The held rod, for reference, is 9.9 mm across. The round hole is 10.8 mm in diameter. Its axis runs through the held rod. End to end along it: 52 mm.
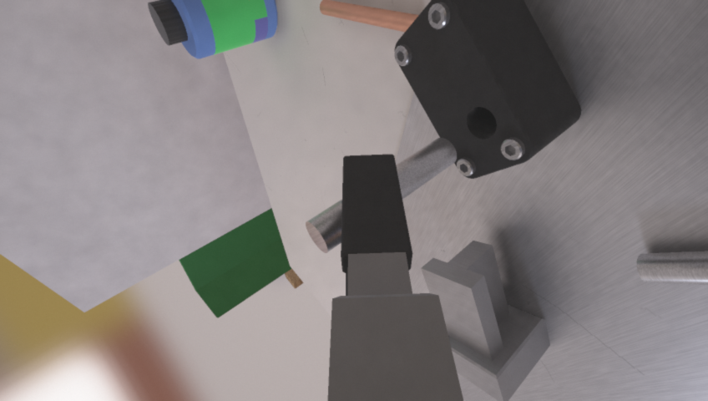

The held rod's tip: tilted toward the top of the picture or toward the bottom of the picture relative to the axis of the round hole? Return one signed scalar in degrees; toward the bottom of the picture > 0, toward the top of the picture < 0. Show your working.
Tip at (444, 151)
50 mm back along its center line: (322, 233)
If it were straight, that would be at (321, 230)
The difference has a component of 3.1 px toward the bottom of the picture
At about 3.77 px/mm, that's 3.1 / 3.77 = 0.8 mm
Its rear end leans asin(0.8 / 50) = 1° that way, so its tip points toward the top of the picture
Answer: -1
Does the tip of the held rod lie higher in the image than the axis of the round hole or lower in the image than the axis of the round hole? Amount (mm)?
1.4 mm lower
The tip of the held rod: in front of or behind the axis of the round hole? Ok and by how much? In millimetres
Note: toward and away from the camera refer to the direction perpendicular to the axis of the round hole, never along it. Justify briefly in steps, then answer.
Tip at (444, 151), round hole at (481, 123)
Gap along the axis ≈ 11.0 mm
Pushed straight in, it lands at (464, 138)
Its miss has a component of 21.7 px away from the viewer
Scale that way ≈ 2.44 px/mm
Offset = 21.7 / 2.44 = 8.9 mm
Answer: 8.9 mm behind
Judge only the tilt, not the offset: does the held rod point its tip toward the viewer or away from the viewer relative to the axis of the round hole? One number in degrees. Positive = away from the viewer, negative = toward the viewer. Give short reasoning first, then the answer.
Tip at (444, 151)
50 mm back along its center line: (322, 233)
If it were straight, that would be at (321, 230)
The difference has a component of 1.2 px away from the viewer
At about 1.15 px/mm, that's 1.2 / 1.15 = 1.0 mm
Its rear end leans asin(1.0 / 50) = 1° that way, so its tip points toward the viewer
Answer: -1
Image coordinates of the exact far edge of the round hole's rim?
(469, 130)
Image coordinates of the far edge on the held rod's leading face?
(435, 156)
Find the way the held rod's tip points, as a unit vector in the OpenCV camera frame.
[0.76, -0.50, 0.41]
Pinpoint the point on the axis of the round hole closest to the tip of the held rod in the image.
(459, 136)
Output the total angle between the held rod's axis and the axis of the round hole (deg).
1
